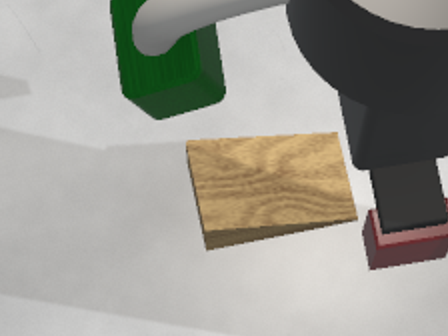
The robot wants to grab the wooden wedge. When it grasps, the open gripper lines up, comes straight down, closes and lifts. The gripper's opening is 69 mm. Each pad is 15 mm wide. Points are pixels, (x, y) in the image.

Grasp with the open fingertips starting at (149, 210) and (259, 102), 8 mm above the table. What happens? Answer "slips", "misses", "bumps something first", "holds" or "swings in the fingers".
slips
